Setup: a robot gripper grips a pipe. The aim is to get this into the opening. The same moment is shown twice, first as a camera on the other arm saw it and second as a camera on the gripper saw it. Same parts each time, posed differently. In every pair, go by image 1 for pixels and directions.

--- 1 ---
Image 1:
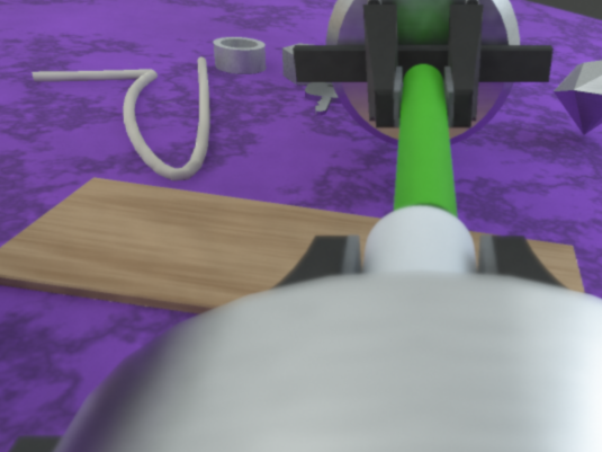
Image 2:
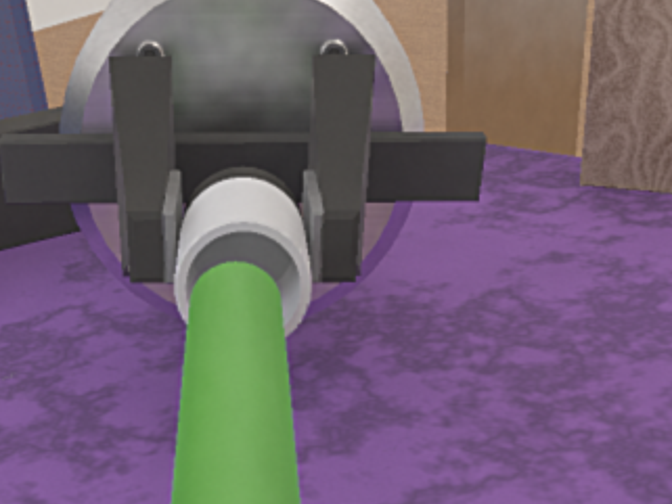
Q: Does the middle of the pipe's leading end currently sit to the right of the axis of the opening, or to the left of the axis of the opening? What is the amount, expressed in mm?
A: Right, 1.2 mm
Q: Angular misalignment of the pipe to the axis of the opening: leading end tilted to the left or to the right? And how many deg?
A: 0°
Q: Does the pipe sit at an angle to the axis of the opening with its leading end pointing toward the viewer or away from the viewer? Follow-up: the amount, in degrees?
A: 0°
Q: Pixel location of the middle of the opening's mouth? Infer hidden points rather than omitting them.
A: (419, 253)
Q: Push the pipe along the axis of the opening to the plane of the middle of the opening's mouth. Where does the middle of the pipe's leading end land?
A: (425, 252)
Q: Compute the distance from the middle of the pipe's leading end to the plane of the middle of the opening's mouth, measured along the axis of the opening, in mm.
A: 7.8 mm

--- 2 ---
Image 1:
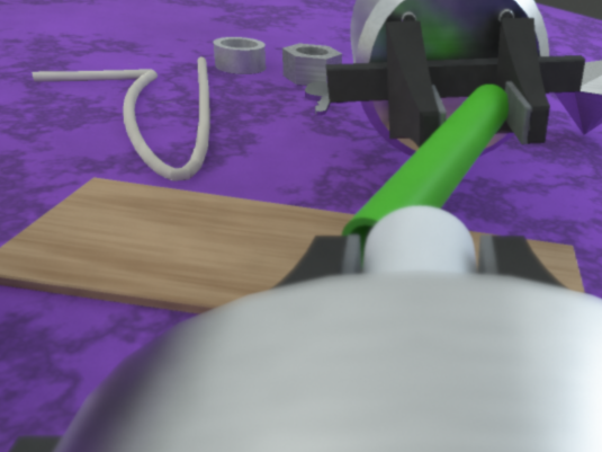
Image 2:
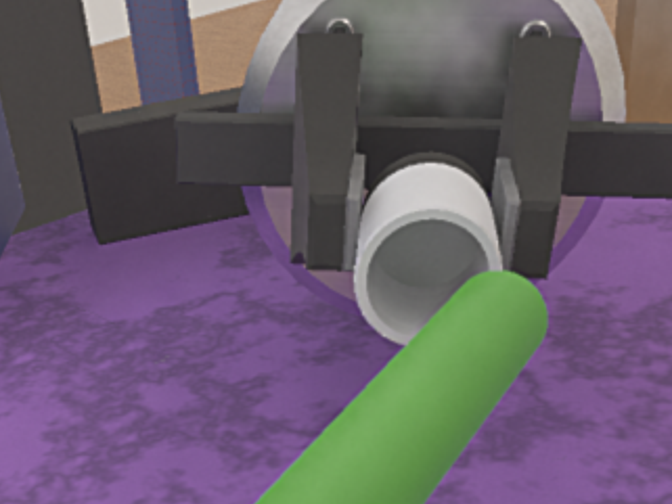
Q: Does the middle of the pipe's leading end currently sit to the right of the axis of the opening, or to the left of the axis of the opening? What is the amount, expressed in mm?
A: Left, 10.0 mm
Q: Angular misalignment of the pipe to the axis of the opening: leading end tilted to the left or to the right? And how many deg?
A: Left, 21°
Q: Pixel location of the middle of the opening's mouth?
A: (419, 253)
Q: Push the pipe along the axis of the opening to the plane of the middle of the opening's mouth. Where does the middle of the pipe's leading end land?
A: (368, 264)
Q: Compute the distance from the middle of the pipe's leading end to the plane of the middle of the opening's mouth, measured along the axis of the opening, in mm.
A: 6.3 mm

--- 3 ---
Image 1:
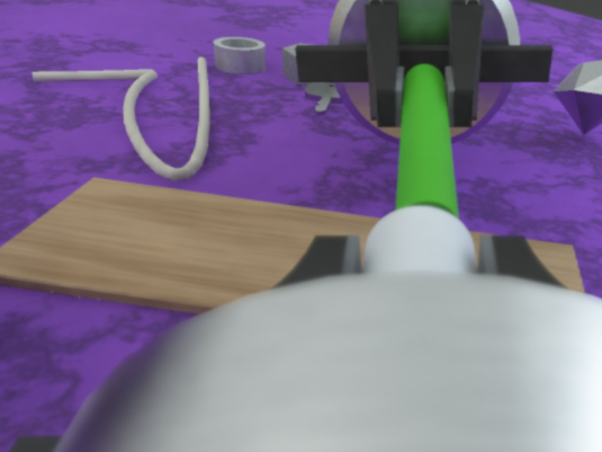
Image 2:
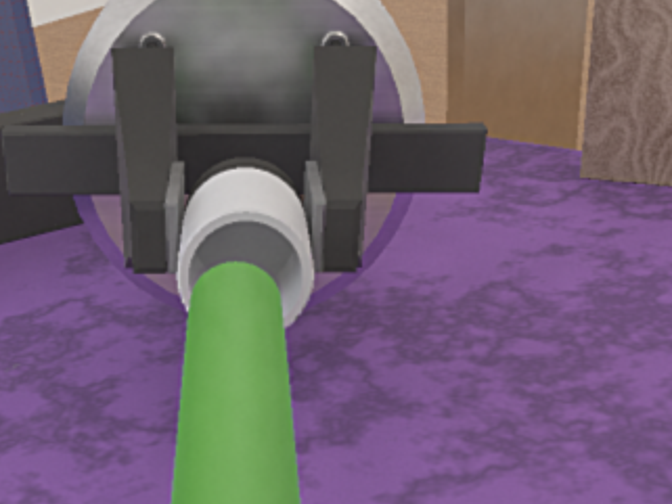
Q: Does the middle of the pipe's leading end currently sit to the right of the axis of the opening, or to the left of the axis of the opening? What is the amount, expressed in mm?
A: Right, 1.5 mm
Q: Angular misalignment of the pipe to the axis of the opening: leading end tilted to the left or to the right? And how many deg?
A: 0°
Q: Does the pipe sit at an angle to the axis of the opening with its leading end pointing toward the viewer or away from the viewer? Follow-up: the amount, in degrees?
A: 0°
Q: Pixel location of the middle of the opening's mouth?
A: (419, 253)
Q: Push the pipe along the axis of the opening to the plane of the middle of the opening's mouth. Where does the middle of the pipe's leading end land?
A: (427, 256)
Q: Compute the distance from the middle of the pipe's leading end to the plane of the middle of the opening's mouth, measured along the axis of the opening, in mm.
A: 9.9 mm

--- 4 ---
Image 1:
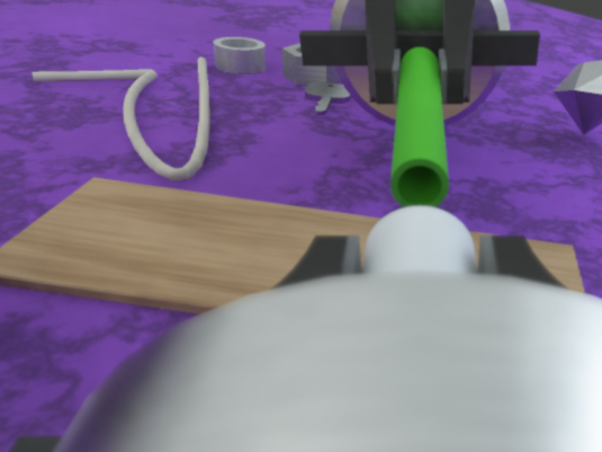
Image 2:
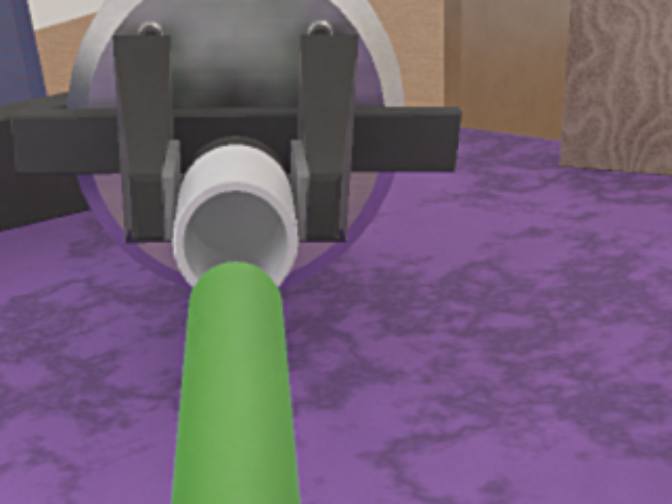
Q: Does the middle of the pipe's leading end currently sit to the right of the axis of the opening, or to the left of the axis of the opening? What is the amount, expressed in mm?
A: 0.0 mm
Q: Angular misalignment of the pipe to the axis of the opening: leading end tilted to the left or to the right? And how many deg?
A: 0°
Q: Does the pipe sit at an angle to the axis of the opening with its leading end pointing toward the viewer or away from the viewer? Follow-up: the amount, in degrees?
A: 0°
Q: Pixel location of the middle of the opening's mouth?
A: (419, 253)
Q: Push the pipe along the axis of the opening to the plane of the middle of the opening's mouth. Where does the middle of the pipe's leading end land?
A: (419, 253)
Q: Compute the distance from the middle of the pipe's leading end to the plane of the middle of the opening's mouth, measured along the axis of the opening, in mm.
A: 28.7 mm

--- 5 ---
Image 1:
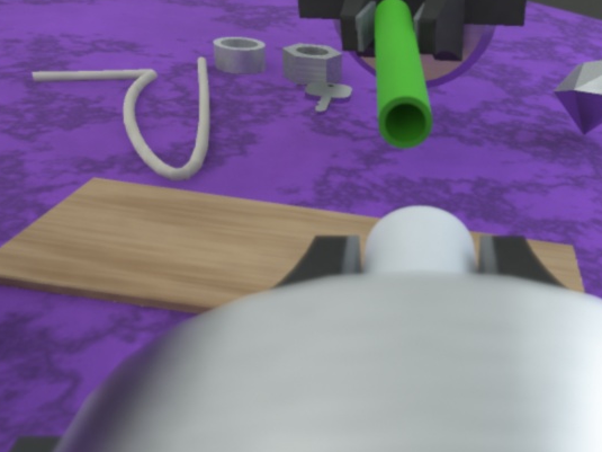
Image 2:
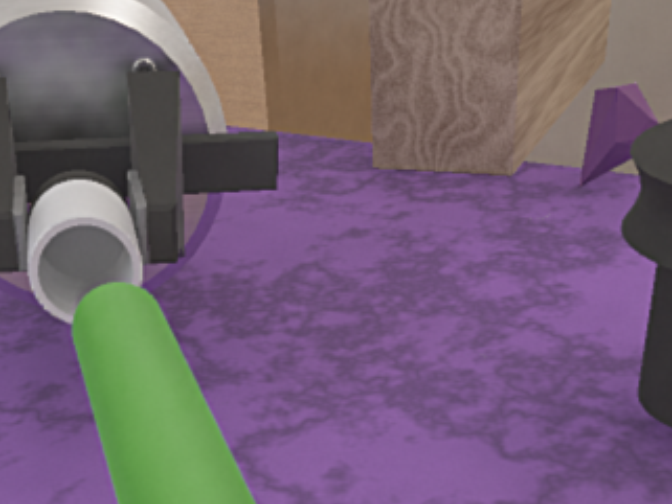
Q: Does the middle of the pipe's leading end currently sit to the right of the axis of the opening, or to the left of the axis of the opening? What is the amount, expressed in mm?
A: Left, 3.9 mm
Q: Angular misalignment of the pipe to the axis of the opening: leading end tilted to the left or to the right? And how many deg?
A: Right, 4°
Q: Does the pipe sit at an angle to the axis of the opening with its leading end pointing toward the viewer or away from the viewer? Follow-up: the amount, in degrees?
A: Away, 3°
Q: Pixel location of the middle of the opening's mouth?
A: (419, 253)
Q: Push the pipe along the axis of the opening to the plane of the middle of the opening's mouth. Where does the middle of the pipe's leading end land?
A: (400, 215)
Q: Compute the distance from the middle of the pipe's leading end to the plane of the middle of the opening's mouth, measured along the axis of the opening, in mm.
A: 46.6 mm

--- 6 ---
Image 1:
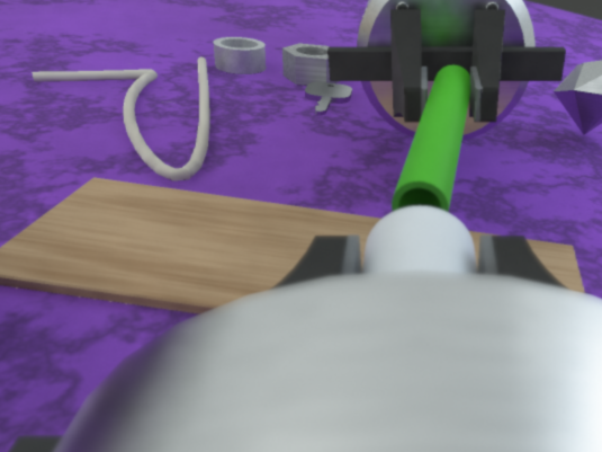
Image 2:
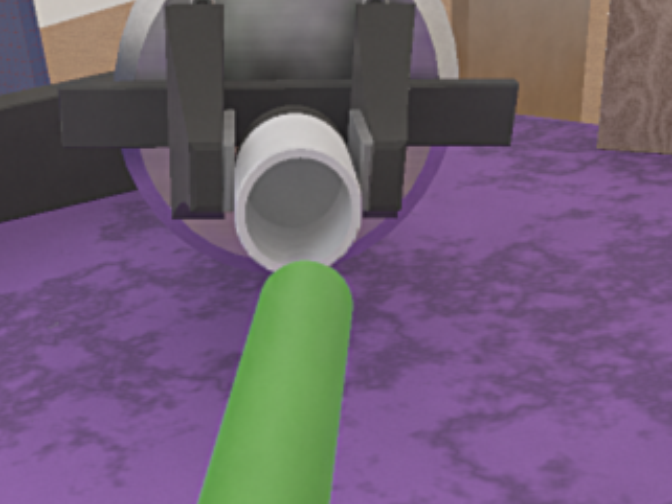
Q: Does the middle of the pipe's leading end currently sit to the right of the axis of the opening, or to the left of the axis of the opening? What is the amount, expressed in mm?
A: Right, 0.1 mm
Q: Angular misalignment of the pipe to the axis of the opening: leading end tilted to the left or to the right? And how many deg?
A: Left, 7°
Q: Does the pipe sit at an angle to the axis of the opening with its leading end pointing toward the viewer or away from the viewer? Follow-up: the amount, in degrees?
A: 0°
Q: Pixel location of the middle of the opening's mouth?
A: (419, 253)
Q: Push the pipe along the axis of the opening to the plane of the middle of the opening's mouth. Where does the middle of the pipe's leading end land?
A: (419, 274)
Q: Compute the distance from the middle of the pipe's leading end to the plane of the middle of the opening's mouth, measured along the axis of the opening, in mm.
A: 27.8 mm
